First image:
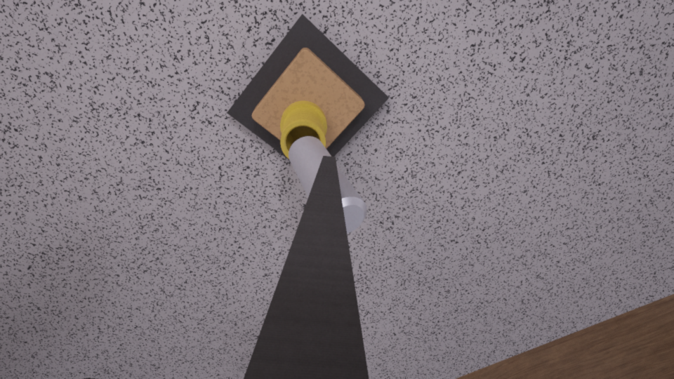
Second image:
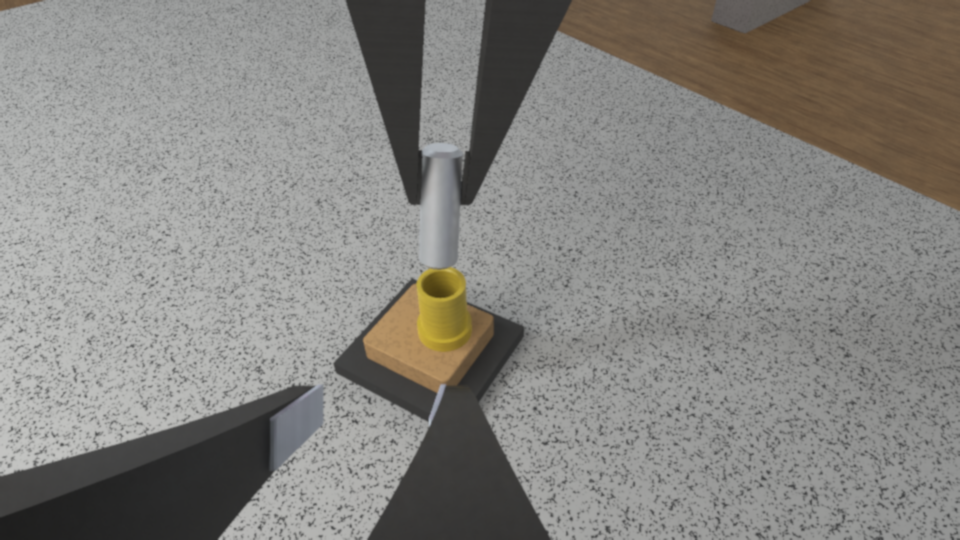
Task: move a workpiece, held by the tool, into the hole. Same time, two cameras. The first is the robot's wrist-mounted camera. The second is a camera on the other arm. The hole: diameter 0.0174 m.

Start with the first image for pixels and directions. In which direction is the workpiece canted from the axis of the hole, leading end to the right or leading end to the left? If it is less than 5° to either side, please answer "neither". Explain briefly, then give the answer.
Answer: Leading end at [305, 150]
50 mm back along its center line: [344, 215]
If it were straight, that would be at [304, 205]
The difference has a component of 41.6 px to the right
At about 2.87 px/mm, that's 41.6 / 2.87 = 14.5 mm
Its rear end leans asin(14.5 / 50) = 17° that way, so its leading end points to the left
Final answer: Left
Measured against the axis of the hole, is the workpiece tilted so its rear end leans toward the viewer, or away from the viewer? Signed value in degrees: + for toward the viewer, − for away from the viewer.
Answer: -7
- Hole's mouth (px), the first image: [303, 143]
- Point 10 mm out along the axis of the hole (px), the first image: [303, 150]
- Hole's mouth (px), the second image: [441, 283]
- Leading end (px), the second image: [438, 263]
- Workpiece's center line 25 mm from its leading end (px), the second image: [440, 210]
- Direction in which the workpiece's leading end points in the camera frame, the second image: [-0.06, 0.89, 0.45]
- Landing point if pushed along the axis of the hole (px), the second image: [439, 281]
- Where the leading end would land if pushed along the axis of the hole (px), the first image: [305, 142]
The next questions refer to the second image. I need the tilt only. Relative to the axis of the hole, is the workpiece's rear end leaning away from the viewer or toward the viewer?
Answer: Away
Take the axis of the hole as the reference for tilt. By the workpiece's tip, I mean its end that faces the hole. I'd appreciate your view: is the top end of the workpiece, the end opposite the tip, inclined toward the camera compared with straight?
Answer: No
